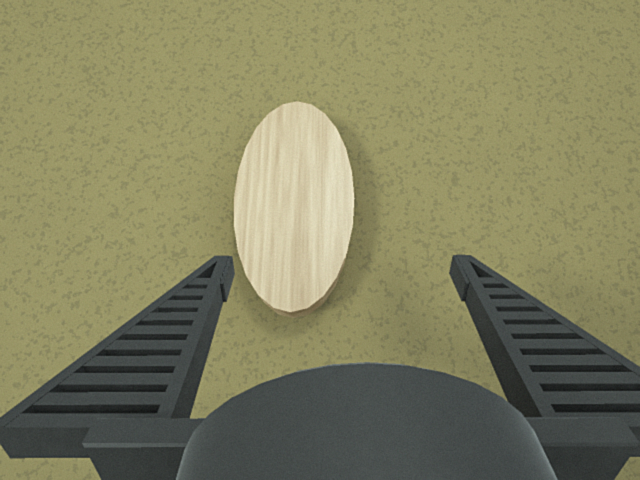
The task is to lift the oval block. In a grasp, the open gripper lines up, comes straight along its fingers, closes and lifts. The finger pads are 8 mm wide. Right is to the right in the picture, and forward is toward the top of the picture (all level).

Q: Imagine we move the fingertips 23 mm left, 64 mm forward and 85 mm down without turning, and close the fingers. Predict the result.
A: It's held firmly, and lifts cleanly.

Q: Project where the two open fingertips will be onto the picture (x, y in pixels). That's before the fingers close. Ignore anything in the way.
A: [230, 195] and [357, 194]

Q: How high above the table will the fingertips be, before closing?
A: 12 mm
